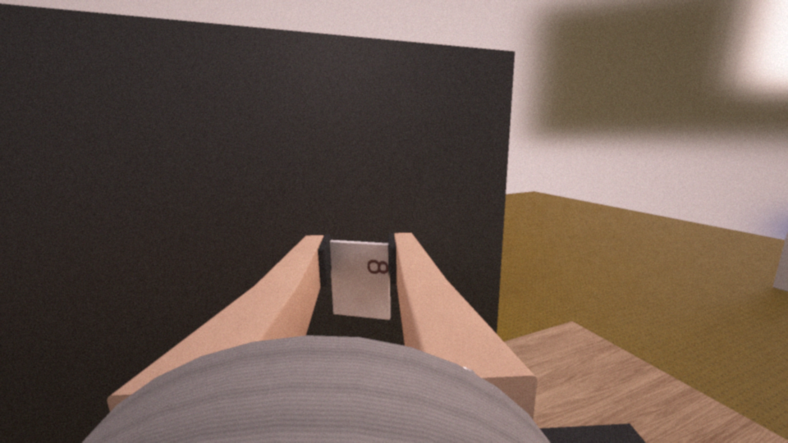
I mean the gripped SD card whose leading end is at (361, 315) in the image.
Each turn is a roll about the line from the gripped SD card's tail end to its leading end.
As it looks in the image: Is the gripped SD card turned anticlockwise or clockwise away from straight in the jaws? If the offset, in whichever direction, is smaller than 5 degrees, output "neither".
clockwise
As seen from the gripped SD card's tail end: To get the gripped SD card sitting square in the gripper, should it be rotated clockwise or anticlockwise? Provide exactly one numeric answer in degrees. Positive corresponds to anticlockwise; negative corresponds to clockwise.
16
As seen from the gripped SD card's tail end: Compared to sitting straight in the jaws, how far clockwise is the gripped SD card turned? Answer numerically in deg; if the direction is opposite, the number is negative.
16
